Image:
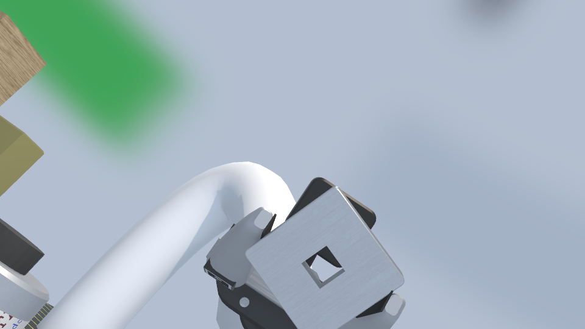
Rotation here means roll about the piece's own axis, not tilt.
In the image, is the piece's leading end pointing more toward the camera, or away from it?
toward
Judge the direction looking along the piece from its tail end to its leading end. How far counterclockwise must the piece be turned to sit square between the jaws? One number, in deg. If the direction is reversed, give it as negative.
-21
